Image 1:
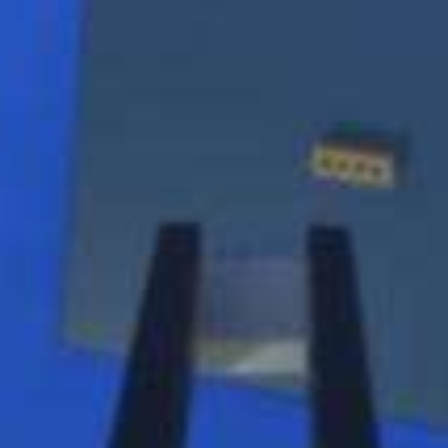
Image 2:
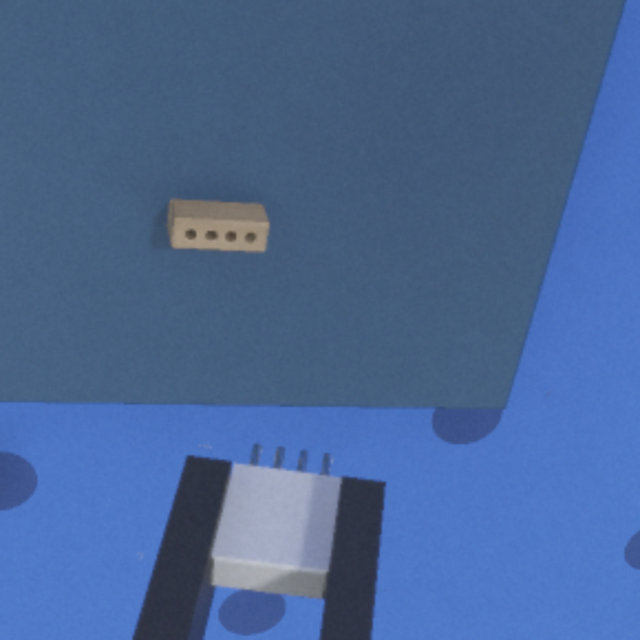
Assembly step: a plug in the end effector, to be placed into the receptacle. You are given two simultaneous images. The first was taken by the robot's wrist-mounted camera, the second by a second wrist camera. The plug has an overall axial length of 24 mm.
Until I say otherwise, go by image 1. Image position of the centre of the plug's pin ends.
(255, 248)

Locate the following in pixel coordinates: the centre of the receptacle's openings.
(350, 166)

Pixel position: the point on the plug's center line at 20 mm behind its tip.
(251, 336)

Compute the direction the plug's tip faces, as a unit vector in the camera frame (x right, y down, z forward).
[0.01, -0.16, 0.99]

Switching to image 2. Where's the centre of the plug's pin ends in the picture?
(292, 451)

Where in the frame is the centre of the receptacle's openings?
(221, 236)

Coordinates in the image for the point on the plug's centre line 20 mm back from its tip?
(272, 556)

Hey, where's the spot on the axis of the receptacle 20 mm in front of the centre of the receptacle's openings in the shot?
(247, 327)

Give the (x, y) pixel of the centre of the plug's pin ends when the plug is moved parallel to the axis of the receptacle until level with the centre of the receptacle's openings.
(230, 237)

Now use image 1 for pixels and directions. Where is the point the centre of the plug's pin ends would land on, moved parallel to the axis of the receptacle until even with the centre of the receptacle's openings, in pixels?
(343, 165)

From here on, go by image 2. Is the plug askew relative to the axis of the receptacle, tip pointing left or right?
Right

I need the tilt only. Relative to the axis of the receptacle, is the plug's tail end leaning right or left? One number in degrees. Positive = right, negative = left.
-14

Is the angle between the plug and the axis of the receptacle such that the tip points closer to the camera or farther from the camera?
Farther

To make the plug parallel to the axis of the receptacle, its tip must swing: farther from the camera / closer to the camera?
Closer

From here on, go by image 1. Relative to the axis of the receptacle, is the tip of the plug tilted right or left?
Left

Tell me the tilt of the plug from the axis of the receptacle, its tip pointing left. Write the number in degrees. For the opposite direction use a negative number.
16
